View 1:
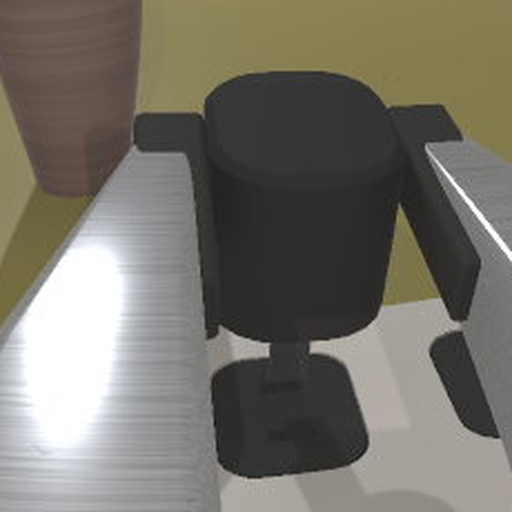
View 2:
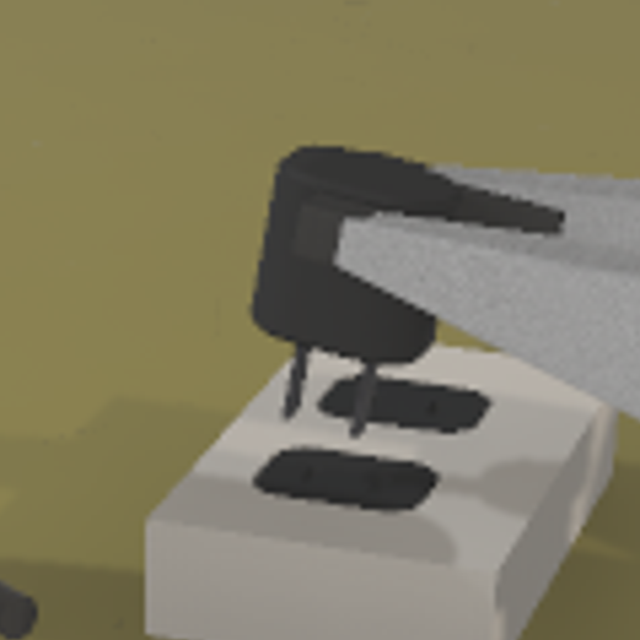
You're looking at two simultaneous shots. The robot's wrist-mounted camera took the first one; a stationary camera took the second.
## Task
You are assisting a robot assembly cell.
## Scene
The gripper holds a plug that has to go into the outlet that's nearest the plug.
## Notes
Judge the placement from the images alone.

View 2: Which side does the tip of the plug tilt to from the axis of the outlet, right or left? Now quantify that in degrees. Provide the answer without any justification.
8° left
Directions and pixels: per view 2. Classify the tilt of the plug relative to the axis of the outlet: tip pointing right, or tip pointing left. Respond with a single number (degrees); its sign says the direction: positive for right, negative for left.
-8
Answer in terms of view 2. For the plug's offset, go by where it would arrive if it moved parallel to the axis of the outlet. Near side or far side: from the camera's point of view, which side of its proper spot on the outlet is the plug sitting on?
Far side
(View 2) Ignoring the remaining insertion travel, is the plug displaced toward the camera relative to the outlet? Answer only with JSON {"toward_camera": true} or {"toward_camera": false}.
{"toward_camera": false}
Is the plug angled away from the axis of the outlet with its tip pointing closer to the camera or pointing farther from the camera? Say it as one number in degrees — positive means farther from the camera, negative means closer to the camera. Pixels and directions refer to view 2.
-2
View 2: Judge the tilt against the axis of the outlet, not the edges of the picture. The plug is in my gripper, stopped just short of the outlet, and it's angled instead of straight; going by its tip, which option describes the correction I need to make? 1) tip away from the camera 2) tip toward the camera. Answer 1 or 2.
1
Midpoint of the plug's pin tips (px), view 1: (281, 352)
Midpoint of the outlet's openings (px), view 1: (285, 409)
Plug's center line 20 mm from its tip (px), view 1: (290, 264)
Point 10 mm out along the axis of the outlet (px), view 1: (284, 367)
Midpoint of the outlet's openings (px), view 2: (346, 478)
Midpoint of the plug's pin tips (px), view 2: (323, 424)
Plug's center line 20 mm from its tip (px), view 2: (344, 319)
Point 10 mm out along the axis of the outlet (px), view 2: (349, 426)
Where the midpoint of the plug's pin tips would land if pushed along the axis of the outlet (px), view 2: (321, 474)
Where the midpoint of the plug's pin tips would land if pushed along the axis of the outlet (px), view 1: (282, 392)
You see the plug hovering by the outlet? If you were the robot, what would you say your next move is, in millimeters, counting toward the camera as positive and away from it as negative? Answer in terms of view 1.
+5 mm
